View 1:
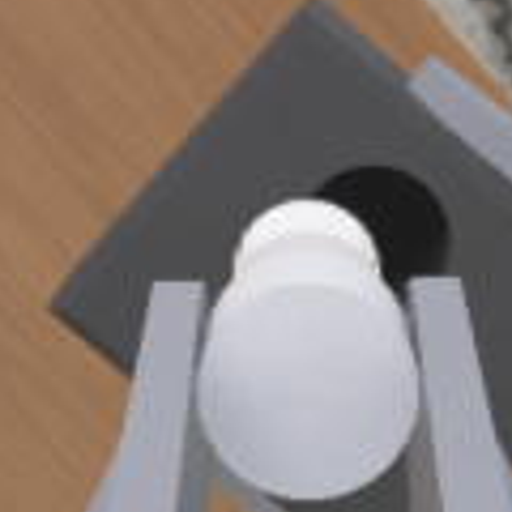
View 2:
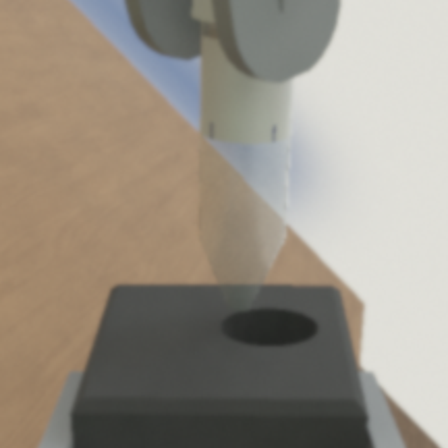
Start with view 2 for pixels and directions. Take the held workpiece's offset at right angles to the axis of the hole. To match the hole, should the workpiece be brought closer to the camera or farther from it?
Closer
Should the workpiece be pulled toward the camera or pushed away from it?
pulled
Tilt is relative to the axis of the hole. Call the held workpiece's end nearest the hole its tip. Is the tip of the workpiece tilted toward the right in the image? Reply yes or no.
no
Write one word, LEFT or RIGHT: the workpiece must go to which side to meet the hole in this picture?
RIGHT
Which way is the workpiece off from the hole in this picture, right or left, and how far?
Left, 4.1 mm
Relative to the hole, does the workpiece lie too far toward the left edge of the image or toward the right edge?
It lies too far toward the left edge.
